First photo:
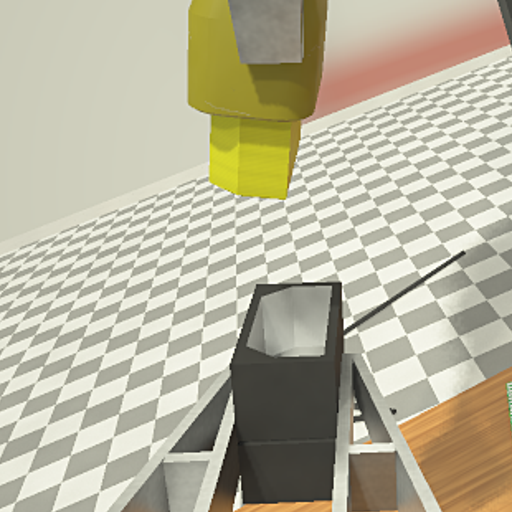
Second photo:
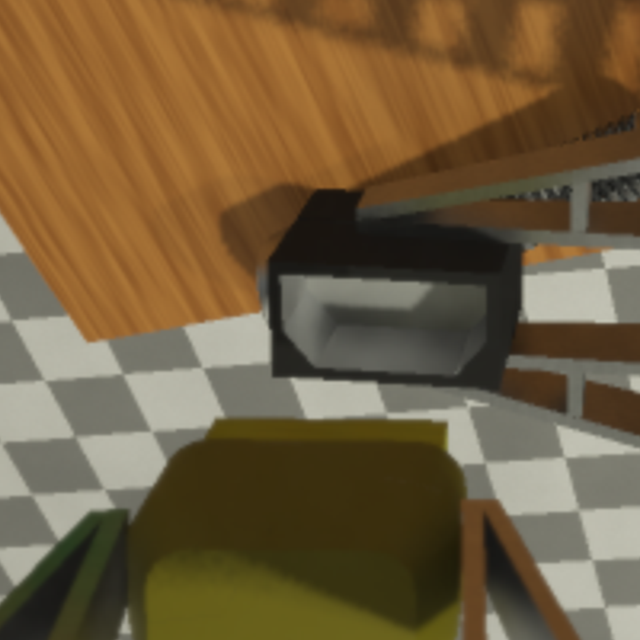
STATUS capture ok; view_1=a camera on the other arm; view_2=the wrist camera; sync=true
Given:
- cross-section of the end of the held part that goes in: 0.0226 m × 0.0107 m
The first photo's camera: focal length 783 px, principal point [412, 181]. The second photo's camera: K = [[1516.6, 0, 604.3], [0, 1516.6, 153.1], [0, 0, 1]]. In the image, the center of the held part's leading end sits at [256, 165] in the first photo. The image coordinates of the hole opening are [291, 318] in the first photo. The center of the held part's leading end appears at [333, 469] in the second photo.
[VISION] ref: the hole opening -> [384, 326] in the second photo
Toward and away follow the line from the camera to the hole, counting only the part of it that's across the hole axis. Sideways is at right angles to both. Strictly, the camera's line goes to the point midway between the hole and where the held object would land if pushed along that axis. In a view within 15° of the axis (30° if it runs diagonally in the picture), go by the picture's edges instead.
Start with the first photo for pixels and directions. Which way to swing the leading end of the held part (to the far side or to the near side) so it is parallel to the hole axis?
Near side
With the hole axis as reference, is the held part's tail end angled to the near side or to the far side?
Near side
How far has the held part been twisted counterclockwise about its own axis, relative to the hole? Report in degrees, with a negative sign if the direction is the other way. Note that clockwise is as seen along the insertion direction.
0
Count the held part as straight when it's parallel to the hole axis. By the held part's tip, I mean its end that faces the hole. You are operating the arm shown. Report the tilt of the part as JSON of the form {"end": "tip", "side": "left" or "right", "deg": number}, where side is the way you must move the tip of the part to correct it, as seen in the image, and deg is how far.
{"end": "tip", "side": "right", "deg": 7}
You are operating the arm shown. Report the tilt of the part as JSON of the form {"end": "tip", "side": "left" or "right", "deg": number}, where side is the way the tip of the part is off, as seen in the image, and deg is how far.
{"end": "tip", "side": "left", "deg": 7}
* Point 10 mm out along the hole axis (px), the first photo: [287, 258]
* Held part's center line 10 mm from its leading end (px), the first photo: [259, 100]
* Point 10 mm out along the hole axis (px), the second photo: [365, 367]
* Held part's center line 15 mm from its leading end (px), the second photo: [309, 538]
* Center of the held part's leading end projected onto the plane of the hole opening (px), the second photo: [383, 354]
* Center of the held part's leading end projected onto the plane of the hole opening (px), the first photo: [268, 319]
